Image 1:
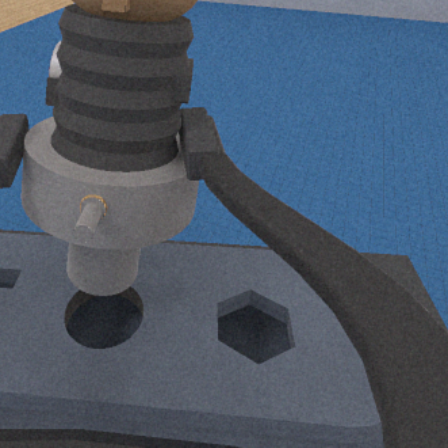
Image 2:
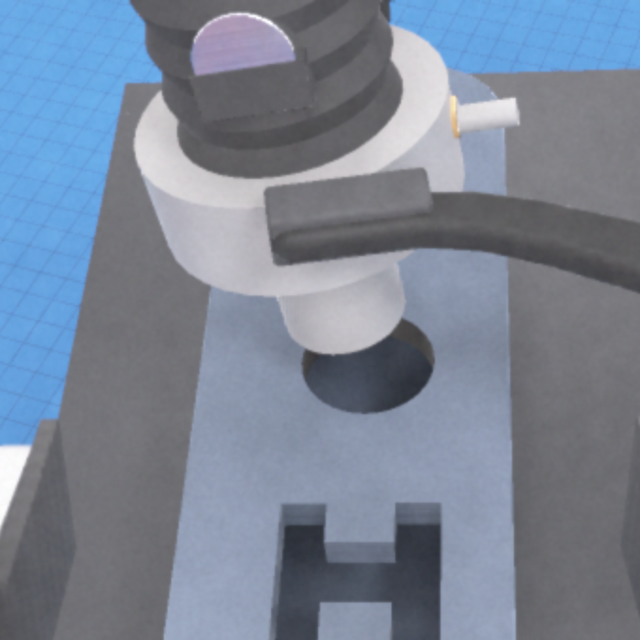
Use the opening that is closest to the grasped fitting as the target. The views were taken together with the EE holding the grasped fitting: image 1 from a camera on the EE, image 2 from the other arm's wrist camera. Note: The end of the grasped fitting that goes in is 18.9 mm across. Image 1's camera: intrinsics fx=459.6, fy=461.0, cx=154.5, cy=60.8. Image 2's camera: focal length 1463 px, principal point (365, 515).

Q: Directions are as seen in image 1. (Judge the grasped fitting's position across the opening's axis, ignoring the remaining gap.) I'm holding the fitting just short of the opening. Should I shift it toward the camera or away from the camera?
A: I should shift it toward the camera.
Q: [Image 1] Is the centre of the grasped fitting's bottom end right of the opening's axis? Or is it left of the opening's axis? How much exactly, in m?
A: 0.0003 m right
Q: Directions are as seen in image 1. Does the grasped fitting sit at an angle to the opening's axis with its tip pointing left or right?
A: Left
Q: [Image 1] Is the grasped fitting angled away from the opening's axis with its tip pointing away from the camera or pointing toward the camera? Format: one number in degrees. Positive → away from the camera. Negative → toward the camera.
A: -6
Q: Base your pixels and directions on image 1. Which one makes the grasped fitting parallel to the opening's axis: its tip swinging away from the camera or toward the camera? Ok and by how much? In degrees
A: 6° away
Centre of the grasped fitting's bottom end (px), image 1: (102, 271)
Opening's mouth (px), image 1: (104, 311)
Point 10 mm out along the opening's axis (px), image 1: (102, 283)
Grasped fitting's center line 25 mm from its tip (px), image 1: (110, 186)
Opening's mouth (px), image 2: (367, 361)
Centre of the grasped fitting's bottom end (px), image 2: (346, 314)
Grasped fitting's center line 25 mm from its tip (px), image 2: (309, 182)
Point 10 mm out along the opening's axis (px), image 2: (363, 319)
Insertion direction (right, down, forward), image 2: [0.07, 0.57, 0.82]
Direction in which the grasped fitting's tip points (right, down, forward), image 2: [0.20, 0.65, 0.73]
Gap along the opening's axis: 0.0116 m
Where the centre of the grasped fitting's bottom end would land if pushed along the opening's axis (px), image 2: (352, 363)
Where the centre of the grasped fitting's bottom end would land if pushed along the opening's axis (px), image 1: (104, 303)
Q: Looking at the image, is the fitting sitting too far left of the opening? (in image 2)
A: Yes
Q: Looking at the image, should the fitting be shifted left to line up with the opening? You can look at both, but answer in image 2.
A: No
